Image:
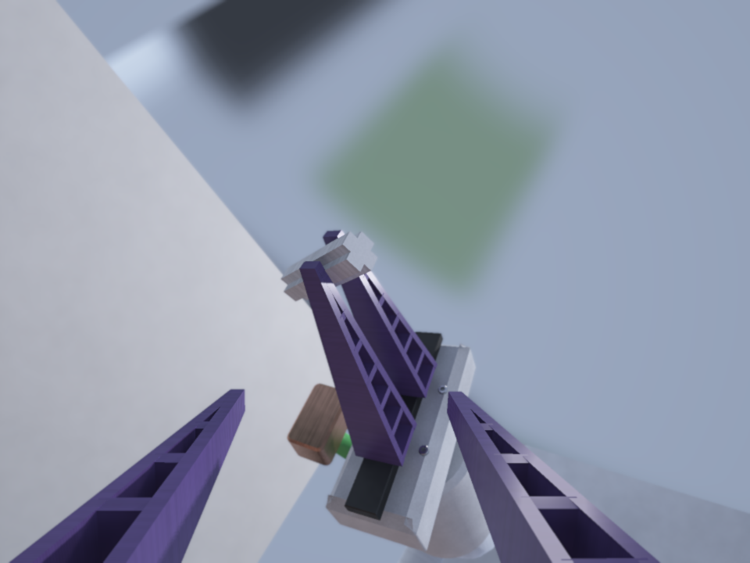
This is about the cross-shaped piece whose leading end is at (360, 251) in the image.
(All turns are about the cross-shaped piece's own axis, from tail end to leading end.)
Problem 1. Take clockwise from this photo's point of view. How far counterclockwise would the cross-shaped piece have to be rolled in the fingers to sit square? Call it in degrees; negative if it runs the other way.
-5
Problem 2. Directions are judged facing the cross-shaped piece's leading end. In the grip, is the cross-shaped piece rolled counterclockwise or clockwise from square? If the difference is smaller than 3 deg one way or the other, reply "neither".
counterclockwise
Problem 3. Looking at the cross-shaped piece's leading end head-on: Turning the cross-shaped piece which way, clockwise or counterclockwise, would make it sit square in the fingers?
clockwise
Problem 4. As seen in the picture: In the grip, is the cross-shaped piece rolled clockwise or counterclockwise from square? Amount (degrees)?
counterclockwise, 5 deg
